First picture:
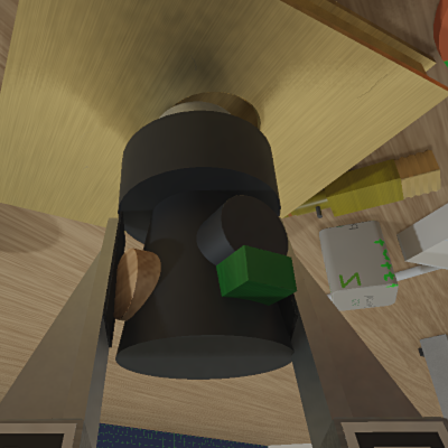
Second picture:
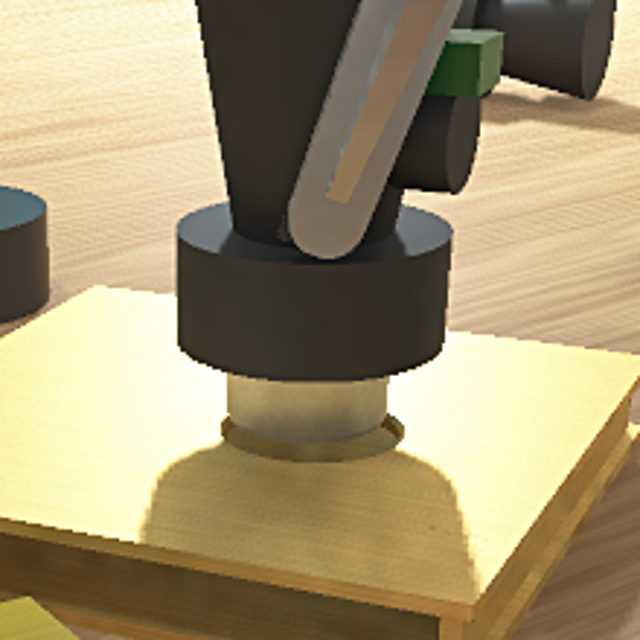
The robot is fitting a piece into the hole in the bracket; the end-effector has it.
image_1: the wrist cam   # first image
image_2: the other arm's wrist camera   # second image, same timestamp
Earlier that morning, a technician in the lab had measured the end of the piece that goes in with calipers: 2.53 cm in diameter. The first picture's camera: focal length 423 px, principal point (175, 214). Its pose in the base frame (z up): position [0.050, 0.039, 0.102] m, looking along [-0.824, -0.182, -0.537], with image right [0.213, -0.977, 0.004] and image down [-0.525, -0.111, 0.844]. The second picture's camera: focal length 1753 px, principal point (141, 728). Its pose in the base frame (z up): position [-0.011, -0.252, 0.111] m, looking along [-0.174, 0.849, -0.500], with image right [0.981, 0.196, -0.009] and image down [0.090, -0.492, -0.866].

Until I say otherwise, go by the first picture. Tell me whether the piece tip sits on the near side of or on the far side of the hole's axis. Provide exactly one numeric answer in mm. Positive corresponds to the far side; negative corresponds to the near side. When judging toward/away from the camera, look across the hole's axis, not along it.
0.1

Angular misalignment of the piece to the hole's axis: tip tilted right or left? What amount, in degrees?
0°

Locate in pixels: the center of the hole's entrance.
(210, 130)

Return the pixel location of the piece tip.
(195, 132)

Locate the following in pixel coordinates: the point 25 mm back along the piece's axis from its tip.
(198, 203)

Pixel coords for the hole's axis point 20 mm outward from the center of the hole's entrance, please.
(214, 185)

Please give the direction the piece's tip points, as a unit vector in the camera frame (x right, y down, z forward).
[0.00, -0.84, 0.54]

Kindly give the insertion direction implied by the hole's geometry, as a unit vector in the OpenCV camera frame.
[0.00, -0.84, 0.54]

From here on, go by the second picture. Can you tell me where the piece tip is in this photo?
(306, 416)

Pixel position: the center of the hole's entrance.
(312, 428)

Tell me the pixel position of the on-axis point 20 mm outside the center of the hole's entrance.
(317, 302)

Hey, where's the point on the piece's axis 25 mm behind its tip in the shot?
(312, 257)

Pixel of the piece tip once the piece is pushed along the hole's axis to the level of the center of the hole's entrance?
(306, 418)

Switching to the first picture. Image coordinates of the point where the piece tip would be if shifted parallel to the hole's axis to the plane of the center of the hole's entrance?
(195, 131)
